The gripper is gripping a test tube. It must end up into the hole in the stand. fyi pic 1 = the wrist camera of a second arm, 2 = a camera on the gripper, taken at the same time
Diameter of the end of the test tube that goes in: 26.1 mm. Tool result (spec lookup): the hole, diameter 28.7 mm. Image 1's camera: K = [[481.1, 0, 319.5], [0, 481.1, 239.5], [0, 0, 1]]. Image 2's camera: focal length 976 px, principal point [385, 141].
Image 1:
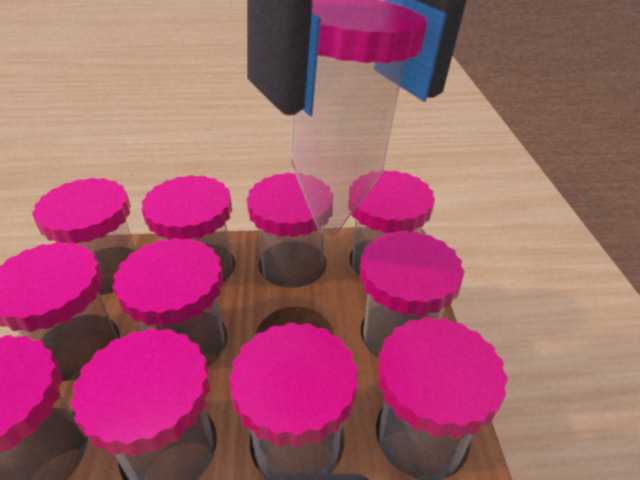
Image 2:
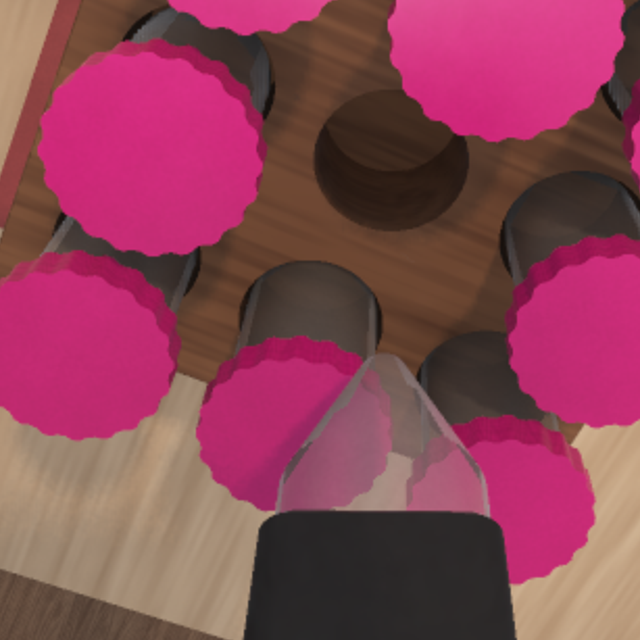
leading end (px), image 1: [328, 228]
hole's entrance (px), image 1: [294, 336]
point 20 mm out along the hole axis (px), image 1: [293, 299]
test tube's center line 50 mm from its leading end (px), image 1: [349, 64]
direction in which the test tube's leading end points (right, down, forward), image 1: [-0.09, 0.78, 0.61]
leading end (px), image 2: [383, 370]
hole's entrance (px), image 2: [391, 162]
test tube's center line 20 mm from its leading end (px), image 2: [383, 477]
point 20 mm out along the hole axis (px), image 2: [390, 211]
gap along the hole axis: 46.5 mm
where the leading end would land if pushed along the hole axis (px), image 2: [386, 222]
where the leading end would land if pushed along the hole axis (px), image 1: [325, 325]
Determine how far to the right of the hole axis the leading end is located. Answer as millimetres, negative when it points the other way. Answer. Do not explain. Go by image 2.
-0.7
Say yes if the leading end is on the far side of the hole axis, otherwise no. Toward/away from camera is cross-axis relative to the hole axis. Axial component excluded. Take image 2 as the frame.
yes
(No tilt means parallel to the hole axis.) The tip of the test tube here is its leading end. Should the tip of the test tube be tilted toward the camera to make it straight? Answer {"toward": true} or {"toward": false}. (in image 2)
{"toward": false}
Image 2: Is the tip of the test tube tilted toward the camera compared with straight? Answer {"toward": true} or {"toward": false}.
{"toward": true}
